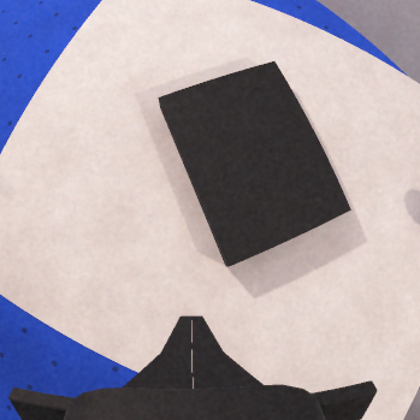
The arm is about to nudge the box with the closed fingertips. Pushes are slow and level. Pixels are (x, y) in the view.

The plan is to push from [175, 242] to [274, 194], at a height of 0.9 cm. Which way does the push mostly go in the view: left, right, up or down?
right

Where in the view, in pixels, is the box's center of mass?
[254, 155]

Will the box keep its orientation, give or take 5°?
No
